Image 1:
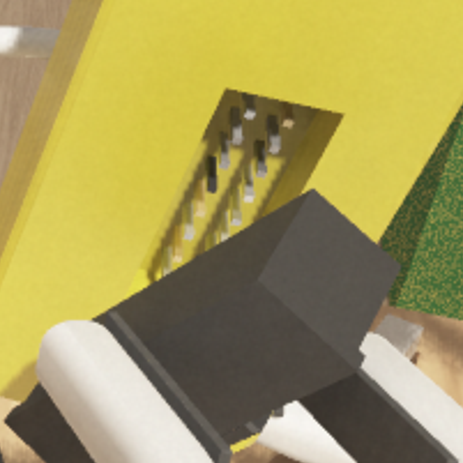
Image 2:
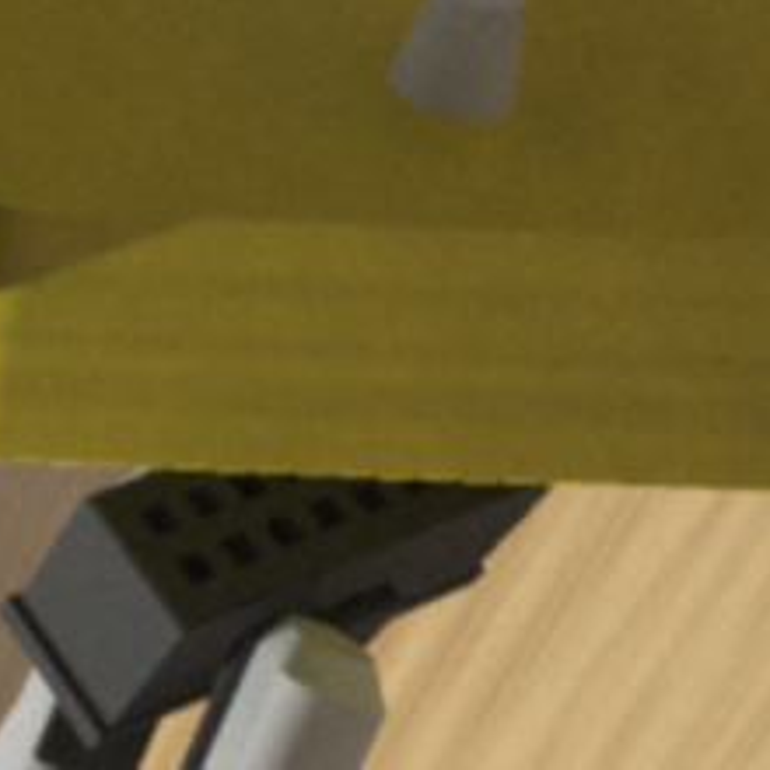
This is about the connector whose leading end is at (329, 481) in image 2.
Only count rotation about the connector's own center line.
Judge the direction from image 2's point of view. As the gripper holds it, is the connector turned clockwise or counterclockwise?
counterclockwise
